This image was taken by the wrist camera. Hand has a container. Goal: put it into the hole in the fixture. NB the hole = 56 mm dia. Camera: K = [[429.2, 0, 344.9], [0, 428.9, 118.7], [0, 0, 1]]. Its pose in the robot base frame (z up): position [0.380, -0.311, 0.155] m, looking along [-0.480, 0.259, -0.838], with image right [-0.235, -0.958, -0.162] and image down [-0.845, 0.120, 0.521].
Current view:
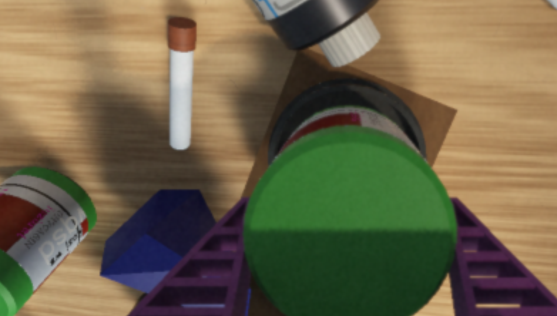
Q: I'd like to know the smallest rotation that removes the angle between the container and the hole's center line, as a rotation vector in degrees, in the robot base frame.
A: [0, 0, 0]
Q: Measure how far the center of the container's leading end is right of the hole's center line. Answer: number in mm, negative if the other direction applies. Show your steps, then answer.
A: Leading end at [348, 171], hole at [347, 164]
Gap along the axis ≈ 2.6 mm
Pushed straight in, it lands at [348, 170]
Its miss has a component of 1.1 px right
Scale that way ≈ 2.65 px/mm
Offset = 1.1 / 2.65 = 0.4 mm
Answer: 0.4
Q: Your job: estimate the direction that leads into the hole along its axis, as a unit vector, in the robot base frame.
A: [-0.36, 0.24, -0.90]
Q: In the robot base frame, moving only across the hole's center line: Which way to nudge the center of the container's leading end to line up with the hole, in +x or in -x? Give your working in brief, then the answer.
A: Move right ≈ -0.4 mm, along [-0.24, -0.96, -0.16]
Move down in the image ≈ -2.2 mm, along [-0.90, 0.15, 0.40]
x: -0.4 × -0.24 + -2.2 × -0.9 = 2.1 mm
Answer: +x
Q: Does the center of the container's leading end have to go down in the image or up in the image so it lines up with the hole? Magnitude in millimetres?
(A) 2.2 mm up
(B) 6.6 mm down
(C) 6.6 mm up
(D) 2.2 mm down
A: A
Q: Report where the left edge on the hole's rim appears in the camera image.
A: [273, 164]
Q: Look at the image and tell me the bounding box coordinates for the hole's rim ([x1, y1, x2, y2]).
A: [273, 90, 421, 234]
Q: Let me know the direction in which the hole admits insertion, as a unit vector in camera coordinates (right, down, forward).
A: [0.00, -0.14, 0.99]
